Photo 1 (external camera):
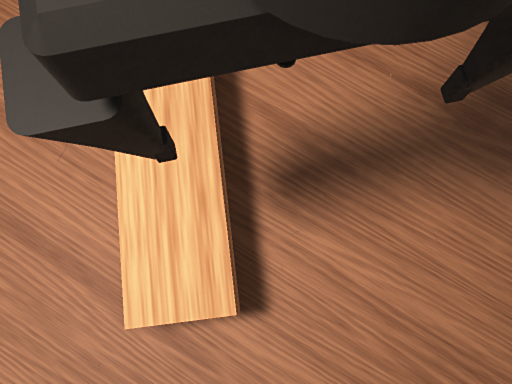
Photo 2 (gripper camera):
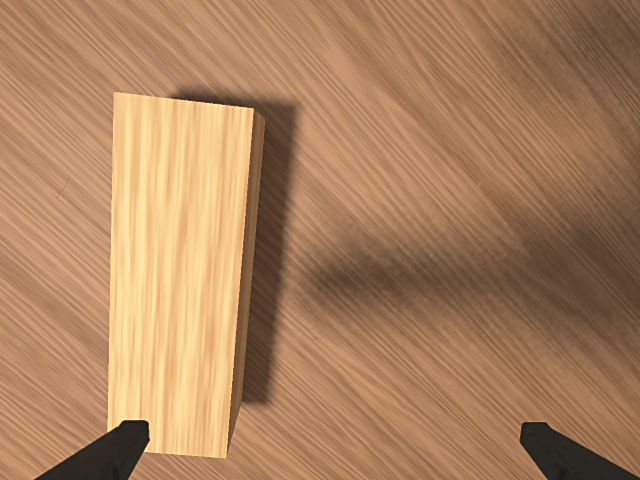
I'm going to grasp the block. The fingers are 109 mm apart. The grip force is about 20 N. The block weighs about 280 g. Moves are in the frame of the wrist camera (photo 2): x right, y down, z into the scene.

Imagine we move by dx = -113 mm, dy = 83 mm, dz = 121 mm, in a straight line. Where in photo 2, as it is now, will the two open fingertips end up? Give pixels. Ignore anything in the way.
(39, 478) and (228, 478)

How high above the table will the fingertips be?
15 mm

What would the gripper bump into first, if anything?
Nothing
